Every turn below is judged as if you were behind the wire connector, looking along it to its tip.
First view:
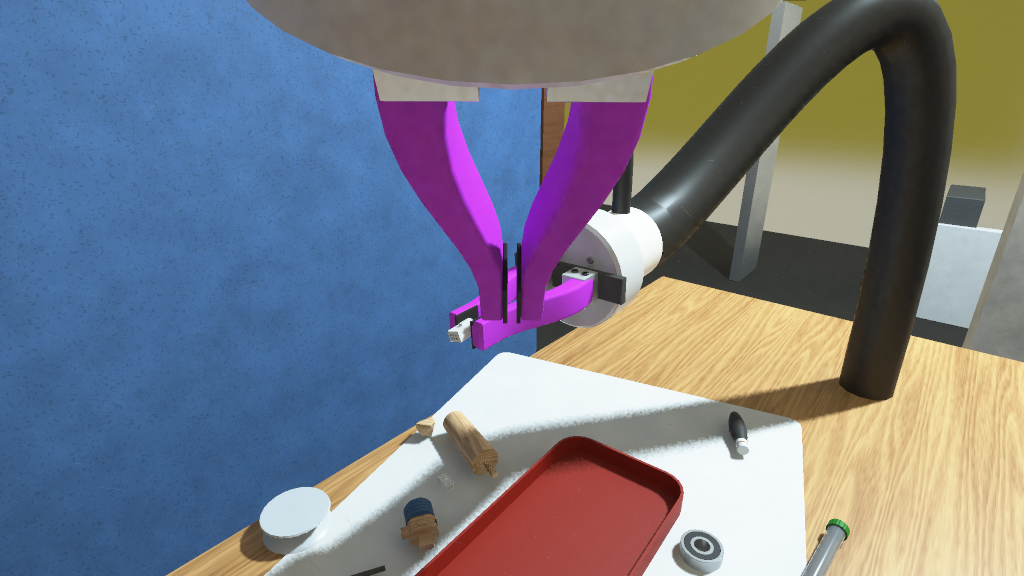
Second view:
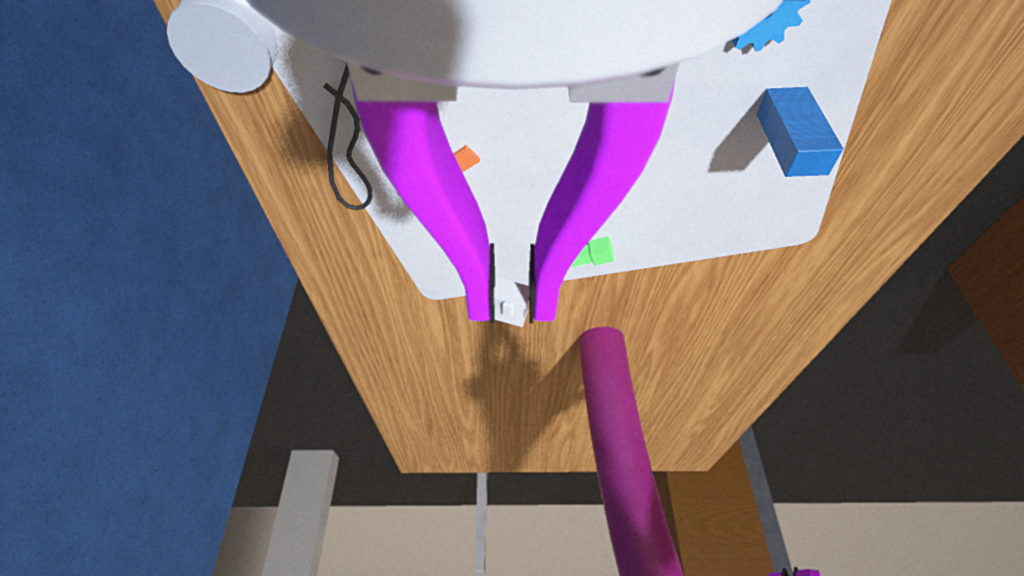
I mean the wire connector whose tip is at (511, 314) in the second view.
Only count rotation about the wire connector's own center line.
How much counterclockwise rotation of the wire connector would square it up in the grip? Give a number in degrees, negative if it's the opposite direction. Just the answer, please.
+17
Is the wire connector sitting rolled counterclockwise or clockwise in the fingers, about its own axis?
clockwise
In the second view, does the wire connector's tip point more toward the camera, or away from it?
away
